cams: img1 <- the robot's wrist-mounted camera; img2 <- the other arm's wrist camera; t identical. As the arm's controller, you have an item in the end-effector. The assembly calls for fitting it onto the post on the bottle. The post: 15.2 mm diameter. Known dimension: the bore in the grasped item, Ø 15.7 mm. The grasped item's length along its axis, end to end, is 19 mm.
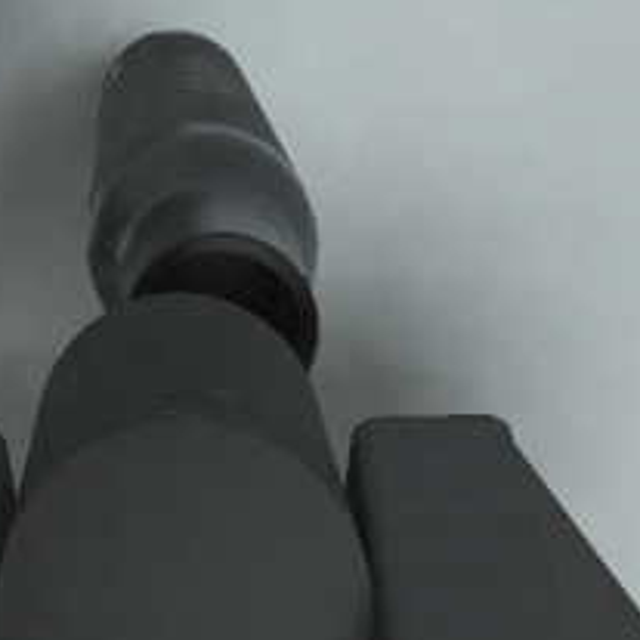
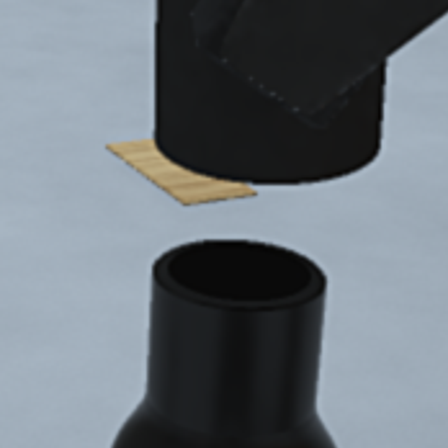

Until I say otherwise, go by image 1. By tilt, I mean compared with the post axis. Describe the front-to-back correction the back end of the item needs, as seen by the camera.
Leaning away from the camera

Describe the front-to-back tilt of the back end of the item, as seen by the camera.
Leaning toward the camera

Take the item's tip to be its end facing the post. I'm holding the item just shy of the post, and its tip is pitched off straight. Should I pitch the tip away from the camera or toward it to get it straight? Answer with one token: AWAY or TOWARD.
TOWARD

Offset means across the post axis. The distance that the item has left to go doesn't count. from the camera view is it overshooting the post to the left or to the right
to the left

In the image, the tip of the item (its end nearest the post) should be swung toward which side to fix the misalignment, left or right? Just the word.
left

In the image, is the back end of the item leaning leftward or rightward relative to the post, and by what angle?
Leftward, 1.5°

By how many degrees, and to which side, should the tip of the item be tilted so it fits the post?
1.5° to the left

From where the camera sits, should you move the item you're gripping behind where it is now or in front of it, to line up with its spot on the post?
In front

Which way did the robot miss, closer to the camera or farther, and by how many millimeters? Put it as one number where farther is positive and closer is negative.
+0.6 mm
